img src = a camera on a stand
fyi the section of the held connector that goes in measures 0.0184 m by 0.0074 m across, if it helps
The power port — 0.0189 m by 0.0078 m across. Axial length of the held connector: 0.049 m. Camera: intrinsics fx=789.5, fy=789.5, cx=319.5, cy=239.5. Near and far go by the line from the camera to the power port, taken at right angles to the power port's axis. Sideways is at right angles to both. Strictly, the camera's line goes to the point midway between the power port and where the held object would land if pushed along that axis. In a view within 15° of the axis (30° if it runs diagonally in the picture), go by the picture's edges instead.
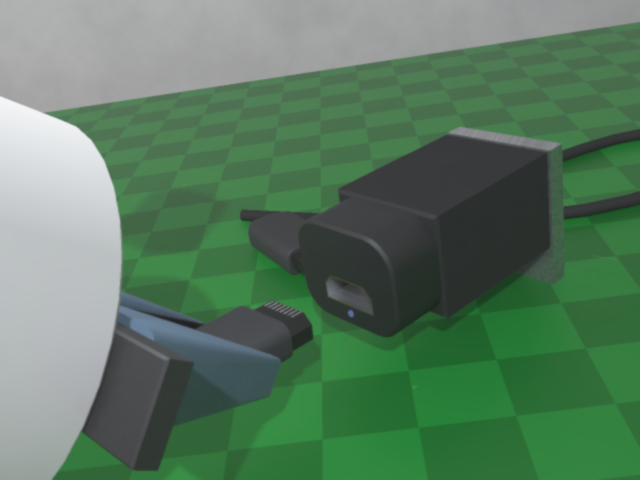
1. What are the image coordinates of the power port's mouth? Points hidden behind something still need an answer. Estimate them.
(348, 293)
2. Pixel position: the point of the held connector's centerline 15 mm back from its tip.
(249, 339)
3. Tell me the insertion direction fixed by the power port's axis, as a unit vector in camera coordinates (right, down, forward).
[0.73, -0.39, 0.56]
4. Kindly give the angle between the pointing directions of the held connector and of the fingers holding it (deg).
34 degrees
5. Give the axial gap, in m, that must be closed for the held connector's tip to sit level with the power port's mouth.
0.0195 m
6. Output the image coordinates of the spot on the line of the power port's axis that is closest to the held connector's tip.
(298, 324)
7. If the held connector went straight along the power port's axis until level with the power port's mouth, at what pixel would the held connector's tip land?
(339, 287)
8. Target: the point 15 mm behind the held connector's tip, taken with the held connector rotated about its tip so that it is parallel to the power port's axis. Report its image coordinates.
(247, 342)
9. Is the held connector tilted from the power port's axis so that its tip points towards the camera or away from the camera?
Away
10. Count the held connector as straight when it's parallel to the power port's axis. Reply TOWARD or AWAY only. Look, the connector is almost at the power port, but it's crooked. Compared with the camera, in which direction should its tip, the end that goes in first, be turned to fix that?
TOWARD
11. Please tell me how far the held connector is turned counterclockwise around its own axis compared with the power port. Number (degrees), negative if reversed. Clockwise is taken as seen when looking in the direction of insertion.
0
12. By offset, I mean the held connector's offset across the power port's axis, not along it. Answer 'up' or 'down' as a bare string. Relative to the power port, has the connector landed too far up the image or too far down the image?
up
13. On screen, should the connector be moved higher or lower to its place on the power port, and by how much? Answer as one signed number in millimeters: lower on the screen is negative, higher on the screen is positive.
-2.8 mm
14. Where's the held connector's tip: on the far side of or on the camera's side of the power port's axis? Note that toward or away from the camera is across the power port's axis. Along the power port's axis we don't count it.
Far side
